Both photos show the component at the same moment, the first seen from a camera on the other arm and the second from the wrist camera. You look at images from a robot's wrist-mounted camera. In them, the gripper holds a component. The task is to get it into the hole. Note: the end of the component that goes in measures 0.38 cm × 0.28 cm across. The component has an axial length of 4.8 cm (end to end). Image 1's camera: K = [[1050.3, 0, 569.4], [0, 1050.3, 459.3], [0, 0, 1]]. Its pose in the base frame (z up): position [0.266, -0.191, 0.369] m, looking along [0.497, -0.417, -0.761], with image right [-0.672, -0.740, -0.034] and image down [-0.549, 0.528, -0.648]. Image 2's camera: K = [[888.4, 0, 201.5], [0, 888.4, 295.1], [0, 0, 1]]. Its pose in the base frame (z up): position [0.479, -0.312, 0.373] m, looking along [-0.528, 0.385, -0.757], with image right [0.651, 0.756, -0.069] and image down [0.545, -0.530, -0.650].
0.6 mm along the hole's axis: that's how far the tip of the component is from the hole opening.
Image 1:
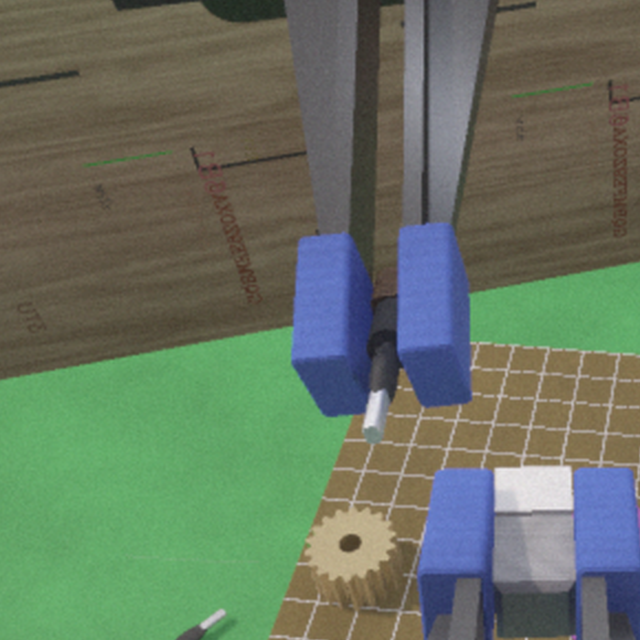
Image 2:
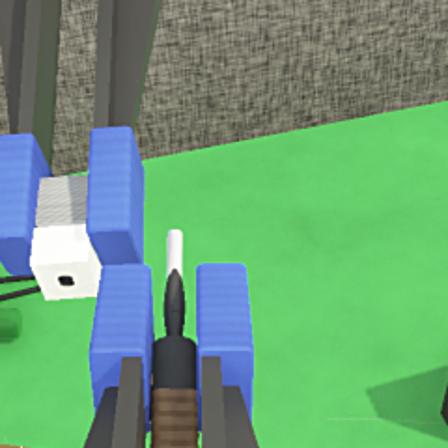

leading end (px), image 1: x=372, y=435
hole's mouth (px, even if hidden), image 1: x=534, y=495
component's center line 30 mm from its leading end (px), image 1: x=393, y=335
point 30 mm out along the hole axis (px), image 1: x=533, y=384
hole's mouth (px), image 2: x=66, y=281
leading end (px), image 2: x=174, y=234
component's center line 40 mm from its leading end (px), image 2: x=174, y=420
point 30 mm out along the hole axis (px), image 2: x=55, y=404
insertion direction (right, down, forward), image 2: [-0.02, -0.83, 0.56]
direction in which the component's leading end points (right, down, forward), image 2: [-0.01, -0.87, 0.50]
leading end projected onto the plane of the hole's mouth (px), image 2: x=174, y=232
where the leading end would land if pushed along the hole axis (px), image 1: x=371, y=437

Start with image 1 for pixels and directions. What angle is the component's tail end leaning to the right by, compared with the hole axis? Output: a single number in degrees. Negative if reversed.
+1

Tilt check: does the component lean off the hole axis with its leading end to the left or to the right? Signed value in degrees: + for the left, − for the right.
+1

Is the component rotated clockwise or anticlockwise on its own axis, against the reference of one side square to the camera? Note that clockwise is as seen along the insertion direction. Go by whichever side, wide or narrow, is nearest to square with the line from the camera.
clockwise

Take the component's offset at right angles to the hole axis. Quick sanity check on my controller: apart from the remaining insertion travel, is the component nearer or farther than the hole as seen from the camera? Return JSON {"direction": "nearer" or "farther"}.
{"direction": "nearer"}

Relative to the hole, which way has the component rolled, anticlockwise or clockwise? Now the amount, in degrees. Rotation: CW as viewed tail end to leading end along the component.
Hard to tell from this view: probably between 16 degrees clockwise and 16 degrees anticlockwise. I'd look again from closer, or from another side.

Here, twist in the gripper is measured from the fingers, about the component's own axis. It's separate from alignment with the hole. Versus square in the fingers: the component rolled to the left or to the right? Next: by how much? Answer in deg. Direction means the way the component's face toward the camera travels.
Hard to tell from this view: probably between 25 degrees left and 7 degrees right. I'd look again from closer, or from another side.

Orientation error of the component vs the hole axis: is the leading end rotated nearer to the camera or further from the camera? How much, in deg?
nearer, 4 degrees

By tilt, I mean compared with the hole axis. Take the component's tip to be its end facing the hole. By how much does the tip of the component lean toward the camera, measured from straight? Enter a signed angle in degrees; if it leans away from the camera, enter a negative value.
4°

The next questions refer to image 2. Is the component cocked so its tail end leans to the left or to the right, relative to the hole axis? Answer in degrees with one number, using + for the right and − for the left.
0
